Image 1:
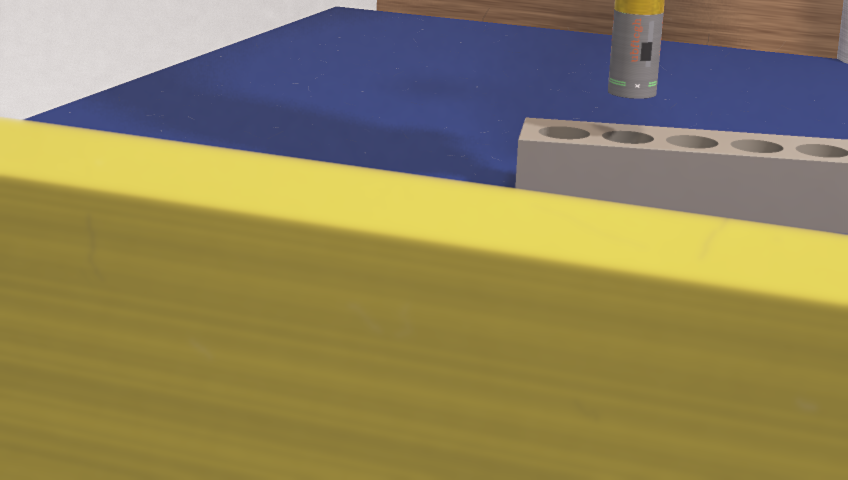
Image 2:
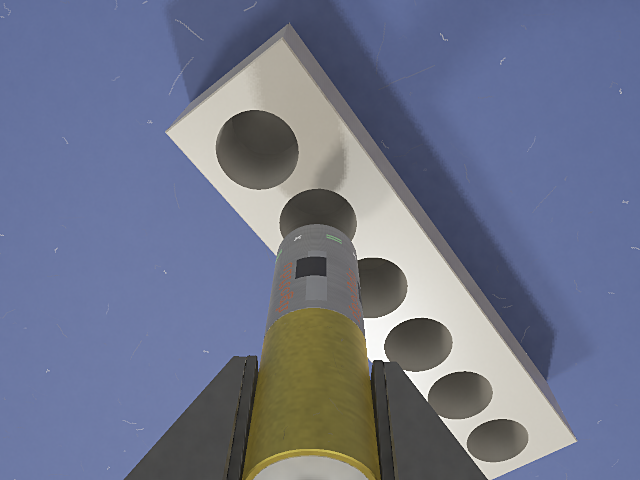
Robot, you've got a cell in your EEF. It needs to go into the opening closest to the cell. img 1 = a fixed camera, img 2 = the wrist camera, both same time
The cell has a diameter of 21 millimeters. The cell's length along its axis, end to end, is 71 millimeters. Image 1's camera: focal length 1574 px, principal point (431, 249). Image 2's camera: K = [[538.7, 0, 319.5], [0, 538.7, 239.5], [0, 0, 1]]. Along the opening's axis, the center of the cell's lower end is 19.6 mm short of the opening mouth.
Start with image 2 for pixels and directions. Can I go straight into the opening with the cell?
Yes. It's lined up and straight, so push it straight in.
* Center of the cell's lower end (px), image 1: (631, 93)
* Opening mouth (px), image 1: (627, 137)
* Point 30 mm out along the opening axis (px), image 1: (633, 69)
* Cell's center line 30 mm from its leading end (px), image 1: (637, 24)
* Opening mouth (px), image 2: (318, 224)
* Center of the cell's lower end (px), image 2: (316, 259)
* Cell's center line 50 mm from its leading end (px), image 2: (313, 400)
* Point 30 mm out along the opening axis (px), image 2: (317, 279)
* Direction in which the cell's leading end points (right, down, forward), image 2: [0.01, -0.48, 0.88]
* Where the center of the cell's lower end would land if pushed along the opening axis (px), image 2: (317, 225)
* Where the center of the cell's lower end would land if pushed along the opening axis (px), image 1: (628, 137)
